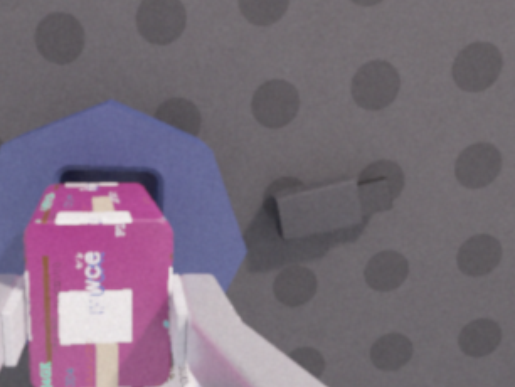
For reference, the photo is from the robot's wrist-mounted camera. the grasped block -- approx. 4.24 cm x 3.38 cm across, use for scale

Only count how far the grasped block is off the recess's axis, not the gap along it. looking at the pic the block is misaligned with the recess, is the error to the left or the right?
to the left
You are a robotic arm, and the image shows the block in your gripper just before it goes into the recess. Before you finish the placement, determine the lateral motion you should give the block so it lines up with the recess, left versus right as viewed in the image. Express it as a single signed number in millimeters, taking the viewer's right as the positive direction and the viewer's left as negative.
+3.2 mm
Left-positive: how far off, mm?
3.2 mm
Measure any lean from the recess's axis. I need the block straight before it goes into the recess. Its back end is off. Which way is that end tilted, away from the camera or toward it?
Toward the camera.
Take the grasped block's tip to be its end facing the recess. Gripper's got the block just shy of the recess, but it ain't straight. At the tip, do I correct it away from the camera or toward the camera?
Toward
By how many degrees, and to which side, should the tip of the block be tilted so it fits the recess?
4° to the right
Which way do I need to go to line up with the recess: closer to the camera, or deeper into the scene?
Closer to the camera.
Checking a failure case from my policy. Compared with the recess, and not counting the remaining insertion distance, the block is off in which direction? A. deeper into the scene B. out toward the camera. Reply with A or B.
A
